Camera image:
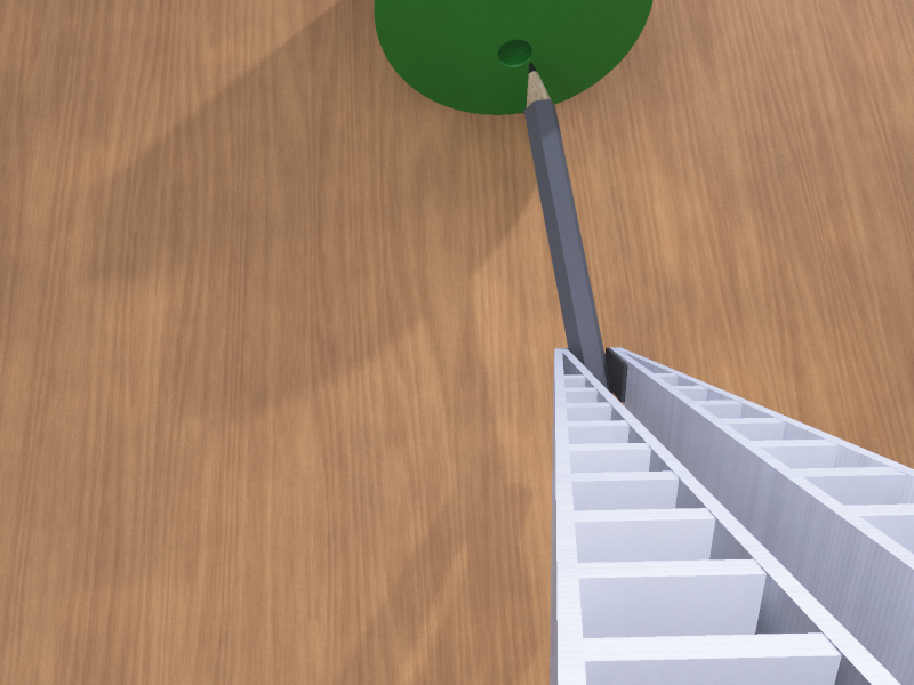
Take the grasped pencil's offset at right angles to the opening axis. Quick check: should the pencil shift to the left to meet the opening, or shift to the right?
It should shift to the left.
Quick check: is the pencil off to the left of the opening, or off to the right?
It's off to the right.
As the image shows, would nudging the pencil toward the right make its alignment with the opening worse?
Yes
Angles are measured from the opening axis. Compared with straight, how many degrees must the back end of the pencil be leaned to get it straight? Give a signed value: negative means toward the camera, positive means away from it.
-3.0°
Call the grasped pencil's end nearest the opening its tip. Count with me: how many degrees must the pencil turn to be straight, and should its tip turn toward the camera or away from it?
3.0 degrees, away from the camera.
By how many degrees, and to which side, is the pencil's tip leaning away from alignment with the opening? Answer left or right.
6.8 degrees, left
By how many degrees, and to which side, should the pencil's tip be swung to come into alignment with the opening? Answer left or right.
6.8 degrees, right
